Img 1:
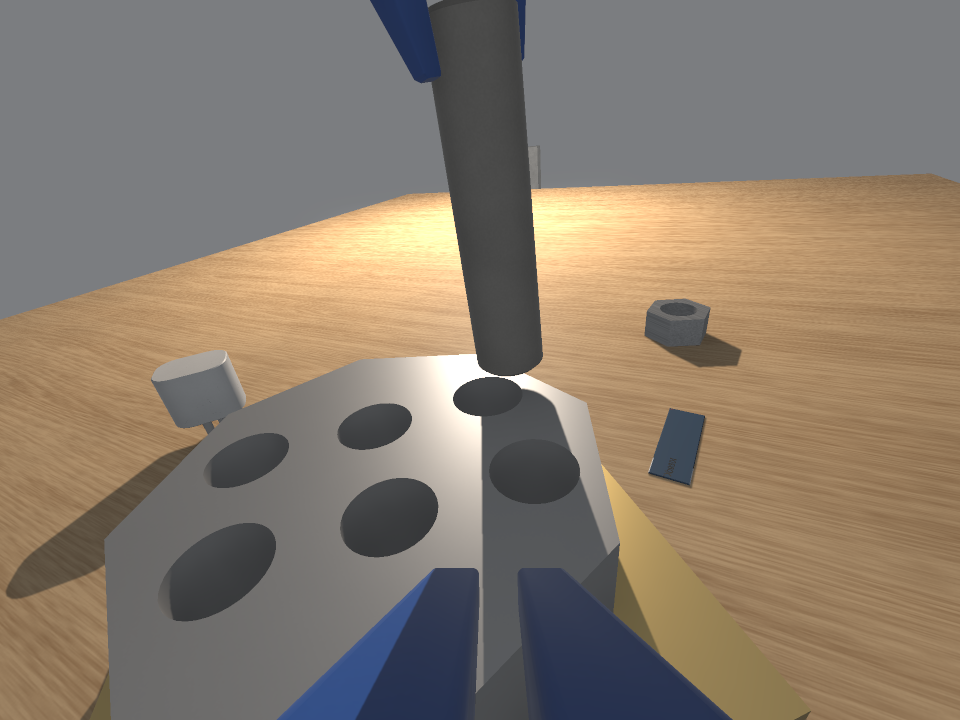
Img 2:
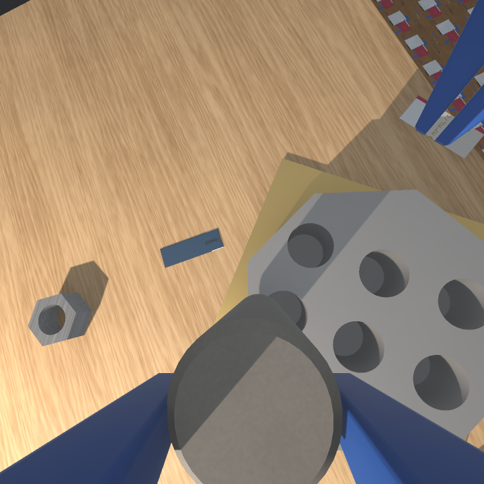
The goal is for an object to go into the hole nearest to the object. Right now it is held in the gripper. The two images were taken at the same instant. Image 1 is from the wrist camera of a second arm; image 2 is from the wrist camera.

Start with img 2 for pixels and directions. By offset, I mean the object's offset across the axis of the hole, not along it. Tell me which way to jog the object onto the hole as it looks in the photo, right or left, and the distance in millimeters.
Right, 16.0 millimeters
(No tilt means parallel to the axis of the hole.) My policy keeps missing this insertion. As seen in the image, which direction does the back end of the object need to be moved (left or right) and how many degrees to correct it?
Left, 3 degrees
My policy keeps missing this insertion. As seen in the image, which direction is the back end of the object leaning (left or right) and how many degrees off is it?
Right, 3 degrees
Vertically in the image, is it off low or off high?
Low
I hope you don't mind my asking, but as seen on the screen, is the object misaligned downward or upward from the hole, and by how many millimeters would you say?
Downward, 1.2 mm
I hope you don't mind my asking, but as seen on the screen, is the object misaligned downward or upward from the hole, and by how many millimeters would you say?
Downward, 1.2 mm
